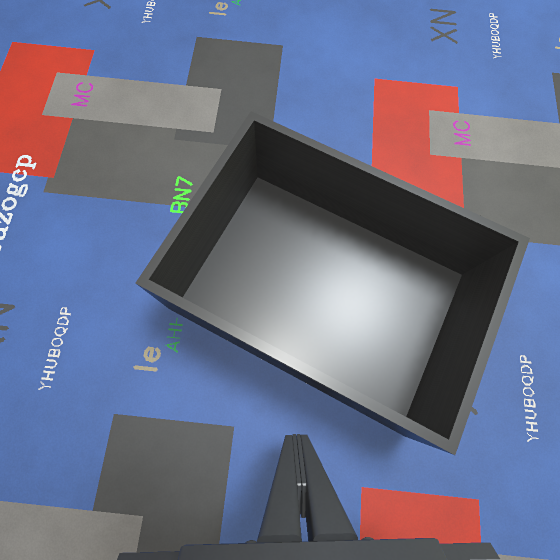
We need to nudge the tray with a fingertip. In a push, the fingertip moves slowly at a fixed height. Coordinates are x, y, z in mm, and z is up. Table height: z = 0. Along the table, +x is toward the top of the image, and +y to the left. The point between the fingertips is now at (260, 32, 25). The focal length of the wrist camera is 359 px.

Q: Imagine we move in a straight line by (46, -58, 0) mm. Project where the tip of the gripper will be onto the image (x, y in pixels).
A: (414, 344)

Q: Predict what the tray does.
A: It slides, and turns counterclockwise by about 30° (seen from above).
